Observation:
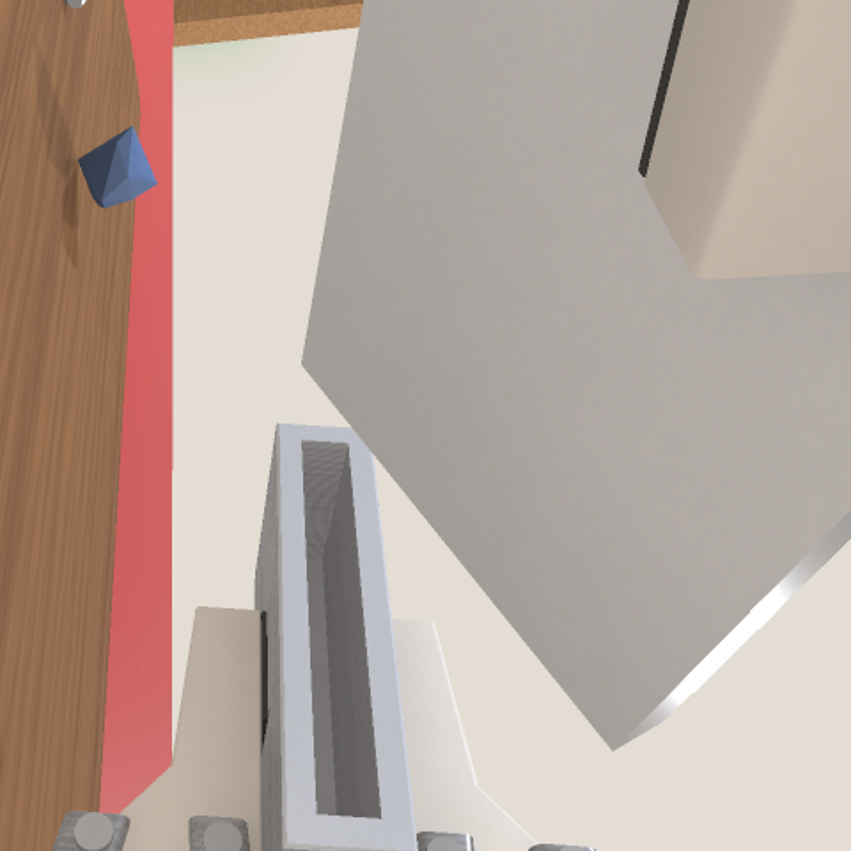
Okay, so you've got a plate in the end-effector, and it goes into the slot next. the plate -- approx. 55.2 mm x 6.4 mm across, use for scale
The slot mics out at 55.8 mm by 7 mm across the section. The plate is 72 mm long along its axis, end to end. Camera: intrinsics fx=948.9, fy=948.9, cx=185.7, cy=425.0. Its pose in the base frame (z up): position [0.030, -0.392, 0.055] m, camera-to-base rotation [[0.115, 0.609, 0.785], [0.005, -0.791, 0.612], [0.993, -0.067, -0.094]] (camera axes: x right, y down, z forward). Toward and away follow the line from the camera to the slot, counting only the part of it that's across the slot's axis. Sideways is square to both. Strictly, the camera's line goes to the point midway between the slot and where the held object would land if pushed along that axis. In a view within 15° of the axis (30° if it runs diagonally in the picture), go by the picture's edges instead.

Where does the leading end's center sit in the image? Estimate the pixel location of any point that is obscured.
(456, 519)
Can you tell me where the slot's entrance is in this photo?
(335, 598)
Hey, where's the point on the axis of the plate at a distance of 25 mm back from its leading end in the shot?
(524, 363)
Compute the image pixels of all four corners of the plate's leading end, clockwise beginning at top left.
(300, 365), (343, 349), (662, 722), (611, 752)
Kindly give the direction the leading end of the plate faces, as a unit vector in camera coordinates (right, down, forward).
[-0.03, 0.64, 0.77]
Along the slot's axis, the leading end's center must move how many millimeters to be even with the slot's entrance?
20.1 mm
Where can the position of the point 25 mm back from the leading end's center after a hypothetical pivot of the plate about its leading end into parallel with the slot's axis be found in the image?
(520, 347)
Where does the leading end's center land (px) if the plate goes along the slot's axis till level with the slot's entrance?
(419, 620)
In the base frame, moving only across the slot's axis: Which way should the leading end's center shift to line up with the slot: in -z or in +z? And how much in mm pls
10.2 mm -z
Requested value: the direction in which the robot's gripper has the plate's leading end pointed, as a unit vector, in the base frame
[0.99, -0.04, -0.14]
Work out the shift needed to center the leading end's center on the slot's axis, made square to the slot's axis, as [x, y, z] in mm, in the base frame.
[-1.2, 3.0, -10.2]
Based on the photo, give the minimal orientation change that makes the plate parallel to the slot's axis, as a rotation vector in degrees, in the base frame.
[-1, 0, -5]
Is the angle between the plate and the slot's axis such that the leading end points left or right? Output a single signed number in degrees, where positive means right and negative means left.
-1
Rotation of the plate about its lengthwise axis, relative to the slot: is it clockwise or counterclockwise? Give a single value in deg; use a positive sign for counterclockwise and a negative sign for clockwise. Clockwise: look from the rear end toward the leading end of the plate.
31
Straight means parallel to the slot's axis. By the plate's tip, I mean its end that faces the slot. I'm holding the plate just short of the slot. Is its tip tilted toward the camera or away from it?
Away from the camera.
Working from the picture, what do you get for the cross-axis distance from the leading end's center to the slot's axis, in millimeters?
10.7
